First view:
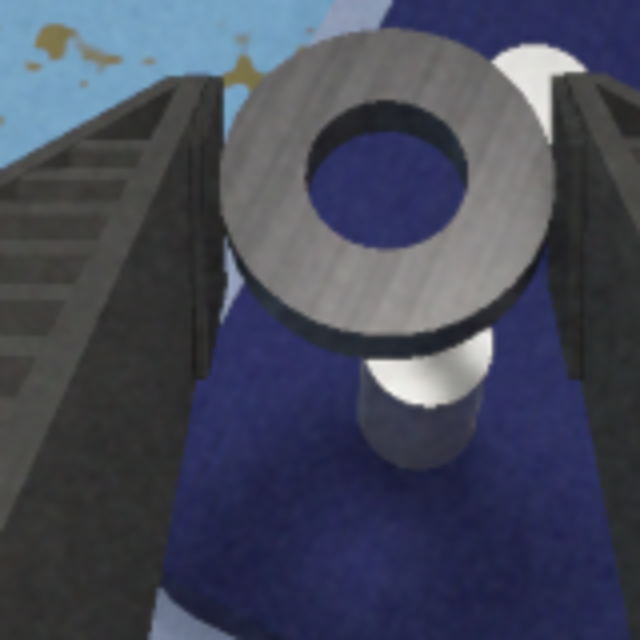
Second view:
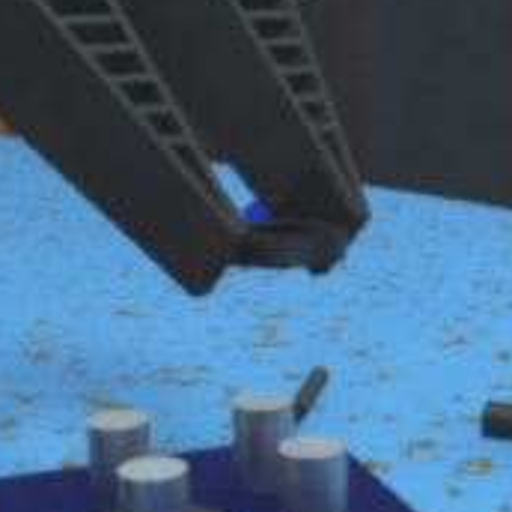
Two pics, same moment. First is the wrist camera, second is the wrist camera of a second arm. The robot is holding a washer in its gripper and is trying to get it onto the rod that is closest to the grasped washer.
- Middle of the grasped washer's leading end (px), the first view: (386, 203)
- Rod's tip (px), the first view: (427, 341)
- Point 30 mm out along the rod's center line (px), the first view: (451, 188)
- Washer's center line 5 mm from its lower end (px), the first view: (386, 174)
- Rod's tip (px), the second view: (262, 400)
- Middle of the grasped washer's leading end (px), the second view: (277, 257)
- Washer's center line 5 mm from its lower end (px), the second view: (277, 230)
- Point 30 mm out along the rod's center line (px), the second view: (257, 245)
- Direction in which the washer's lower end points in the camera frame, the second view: [0.02, 0.93, 0.36]
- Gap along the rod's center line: 27 mm
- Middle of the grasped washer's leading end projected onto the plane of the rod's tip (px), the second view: (282, 395)
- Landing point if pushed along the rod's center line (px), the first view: (373, 339)
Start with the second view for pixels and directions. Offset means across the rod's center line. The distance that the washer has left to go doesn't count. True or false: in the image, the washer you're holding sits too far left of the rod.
False
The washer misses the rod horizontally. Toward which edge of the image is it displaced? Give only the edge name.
right
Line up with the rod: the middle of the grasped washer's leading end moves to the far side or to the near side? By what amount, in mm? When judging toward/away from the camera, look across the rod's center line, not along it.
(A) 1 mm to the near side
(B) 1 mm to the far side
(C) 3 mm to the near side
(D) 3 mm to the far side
C
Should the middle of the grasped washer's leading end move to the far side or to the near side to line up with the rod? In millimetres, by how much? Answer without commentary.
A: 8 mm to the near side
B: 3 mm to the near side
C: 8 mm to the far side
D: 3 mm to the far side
B
